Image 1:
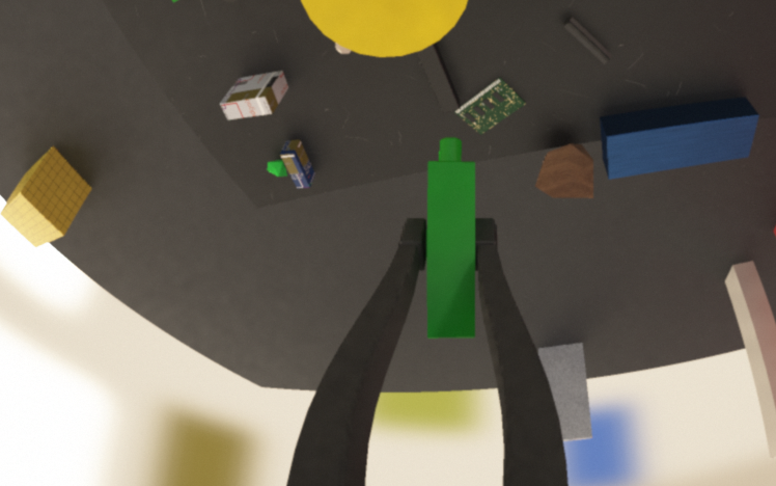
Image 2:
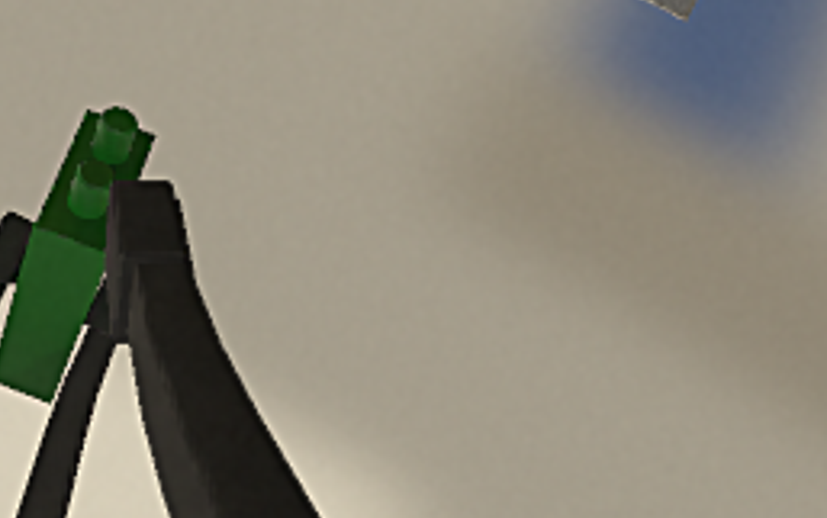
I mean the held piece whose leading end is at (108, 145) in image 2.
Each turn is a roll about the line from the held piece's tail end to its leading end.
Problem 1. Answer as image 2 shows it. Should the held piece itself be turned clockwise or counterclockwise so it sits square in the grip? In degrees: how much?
clockwise, 7.1°
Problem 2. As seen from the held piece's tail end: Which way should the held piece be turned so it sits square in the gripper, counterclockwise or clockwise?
counterclockwise
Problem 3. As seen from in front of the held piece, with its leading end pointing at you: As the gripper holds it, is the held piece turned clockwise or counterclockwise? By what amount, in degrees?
counterclockwise, 7.1°
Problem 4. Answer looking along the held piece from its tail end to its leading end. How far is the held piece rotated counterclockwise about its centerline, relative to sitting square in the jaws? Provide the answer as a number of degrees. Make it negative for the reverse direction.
-7.1
